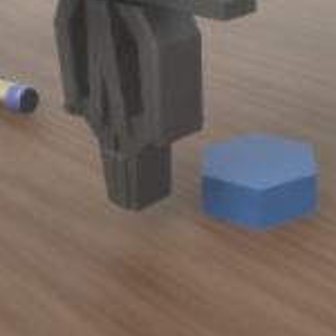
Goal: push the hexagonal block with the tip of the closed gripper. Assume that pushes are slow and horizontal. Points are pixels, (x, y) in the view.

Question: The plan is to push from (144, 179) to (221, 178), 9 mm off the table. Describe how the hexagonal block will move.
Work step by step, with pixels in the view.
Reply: In the view, it goes mostly right.
The center of mass is at (258, 178).
The push's line passes through the center of mass.
Pushing right, through the center of mass, slides it with almost no turn.
Answer: It slides along with almost no turn.
